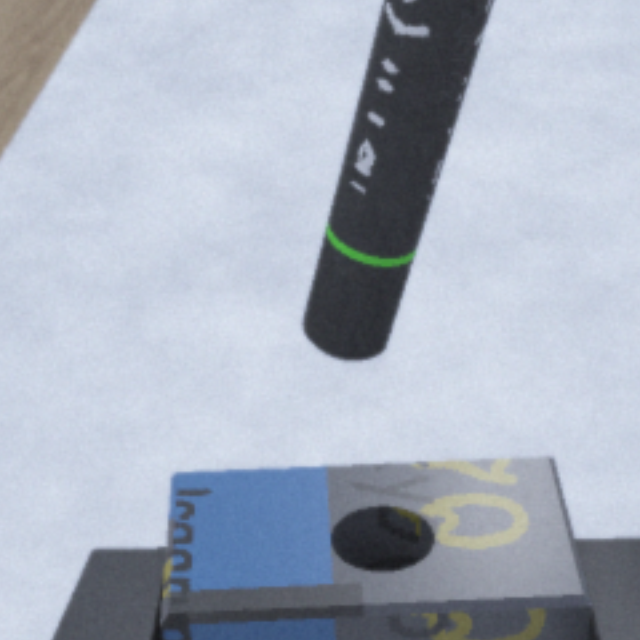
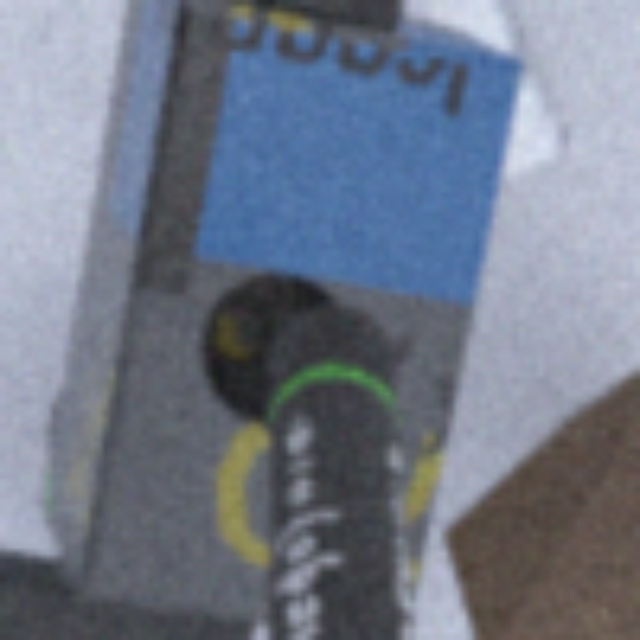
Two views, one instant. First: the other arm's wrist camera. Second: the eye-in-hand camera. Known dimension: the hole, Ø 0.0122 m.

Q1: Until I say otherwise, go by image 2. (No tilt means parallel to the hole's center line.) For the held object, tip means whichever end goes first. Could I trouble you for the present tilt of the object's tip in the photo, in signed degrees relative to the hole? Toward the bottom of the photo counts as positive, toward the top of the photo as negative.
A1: -12°
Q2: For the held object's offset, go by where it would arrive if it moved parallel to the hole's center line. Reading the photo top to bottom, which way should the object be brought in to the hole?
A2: Toward the bottom
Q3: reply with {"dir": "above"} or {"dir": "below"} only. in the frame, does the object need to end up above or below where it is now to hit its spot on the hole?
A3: {"dir": "below"}
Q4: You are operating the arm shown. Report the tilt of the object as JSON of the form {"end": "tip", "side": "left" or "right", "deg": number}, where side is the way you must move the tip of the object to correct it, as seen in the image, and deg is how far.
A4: {"end": "tip", "side": "left", "deg": 8}
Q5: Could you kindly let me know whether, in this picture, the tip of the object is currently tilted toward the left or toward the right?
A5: The tip is tilted toward the right.
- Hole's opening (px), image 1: [382, 538]
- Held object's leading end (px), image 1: [343, 339]
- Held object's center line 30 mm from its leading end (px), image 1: [418, 72]
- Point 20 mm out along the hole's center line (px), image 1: [381, 394]
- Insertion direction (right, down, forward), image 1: [0.01, 0.75, 0.66]
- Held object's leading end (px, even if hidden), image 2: [331, 359]
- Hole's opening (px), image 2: [275, 349]
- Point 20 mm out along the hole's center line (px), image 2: [315, 396]
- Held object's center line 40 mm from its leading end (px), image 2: [340, 612]
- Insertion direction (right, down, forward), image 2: [-0.16, -0.34, 0.93]
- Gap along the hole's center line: 28 mm
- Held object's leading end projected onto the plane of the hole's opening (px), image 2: [275, 297]
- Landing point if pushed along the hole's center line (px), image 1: [348, 544]
